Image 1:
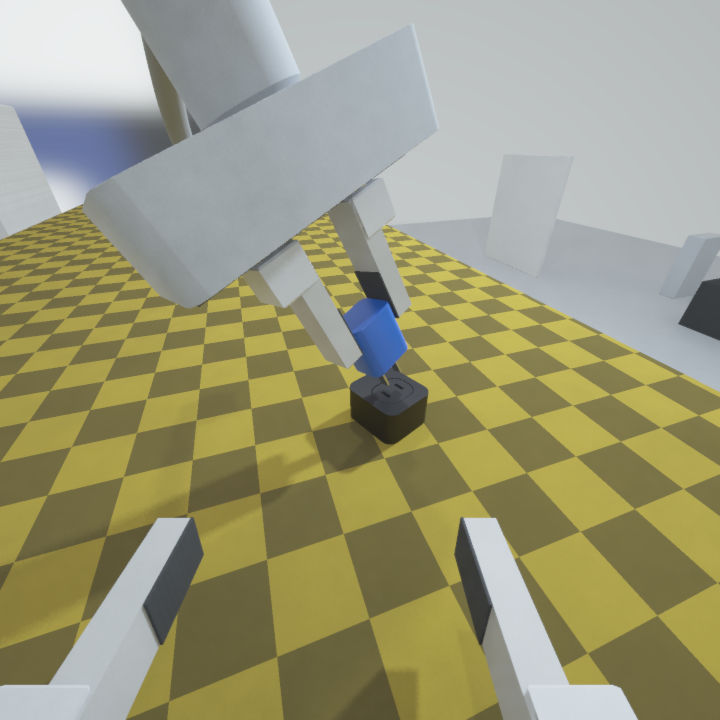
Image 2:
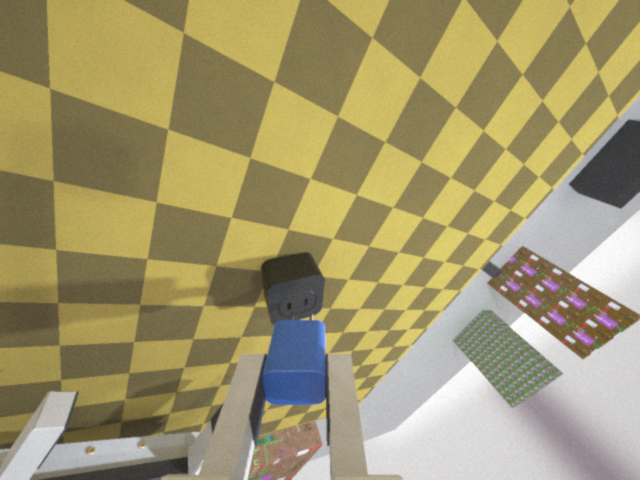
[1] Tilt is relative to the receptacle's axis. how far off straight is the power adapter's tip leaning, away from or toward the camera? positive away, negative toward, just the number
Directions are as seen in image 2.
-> +17°
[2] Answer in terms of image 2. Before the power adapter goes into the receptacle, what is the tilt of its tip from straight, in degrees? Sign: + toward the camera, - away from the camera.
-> -17°
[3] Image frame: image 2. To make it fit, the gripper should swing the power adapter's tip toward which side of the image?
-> Left
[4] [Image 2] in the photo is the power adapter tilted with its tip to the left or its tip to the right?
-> right
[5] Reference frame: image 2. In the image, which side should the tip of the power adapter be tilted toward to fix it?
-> Left
